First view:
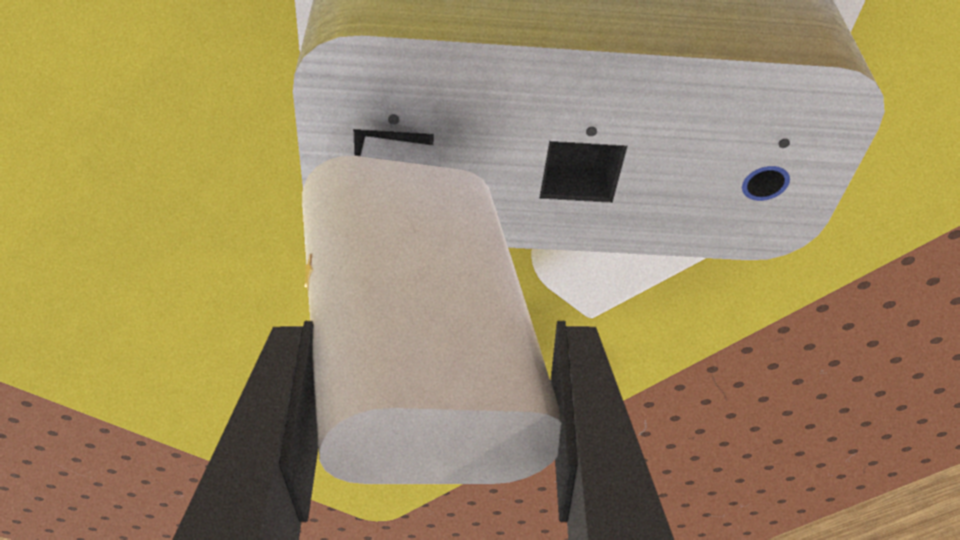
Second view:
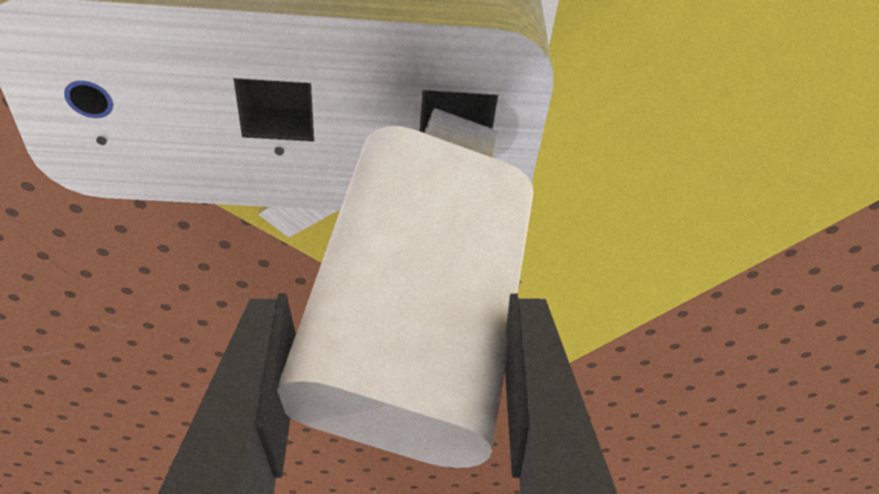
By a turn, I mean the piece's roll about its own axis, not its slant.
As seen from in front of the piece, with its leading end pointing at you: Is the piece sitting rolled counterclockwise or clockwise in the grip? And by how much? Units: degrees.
16.9 deg counterclockwise
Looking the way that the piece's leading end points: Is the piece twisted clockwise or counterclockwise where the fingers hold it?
clockwise
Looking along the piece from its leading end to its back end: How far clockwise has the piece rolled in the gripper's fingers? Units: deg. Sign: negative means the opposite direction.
-16.9
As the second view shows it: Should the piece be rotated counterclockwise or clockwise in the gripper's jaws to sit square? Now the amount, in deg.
16.9 deg counterclockwise
